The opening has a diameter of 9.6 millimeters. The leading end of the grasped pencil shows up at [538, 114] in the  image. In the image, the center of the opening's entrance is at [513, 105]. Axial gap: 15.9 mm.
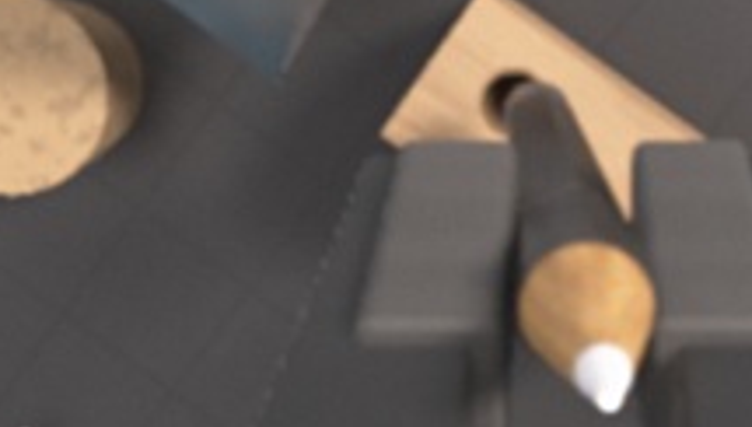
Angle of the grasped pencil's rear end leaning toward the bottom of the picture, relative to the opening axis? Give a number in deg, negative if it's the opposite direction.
1

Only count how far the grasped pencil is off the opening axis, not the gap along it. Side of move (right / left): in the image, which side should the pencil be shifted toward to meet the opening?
Left

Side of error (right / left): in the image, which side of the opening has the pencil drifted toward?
Right

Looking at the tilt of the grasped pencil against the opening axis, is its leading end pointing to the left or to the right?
left

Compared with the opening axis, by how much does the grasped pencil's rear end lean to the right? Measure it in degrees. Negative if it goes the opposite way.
3
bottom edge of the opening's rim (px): [513, 138]
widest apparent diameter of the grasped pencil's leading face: 52 px
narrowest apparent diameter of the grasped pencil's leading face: 51 px
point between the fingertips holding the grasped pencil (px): [573, 220]
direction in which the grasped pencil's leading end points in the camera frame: [-0.05, -0.19, 0.98]
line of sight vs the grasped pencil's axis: 6°
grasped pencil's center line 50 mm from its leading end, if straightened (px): [527, 159]
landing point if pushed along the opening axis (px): [540, 103]
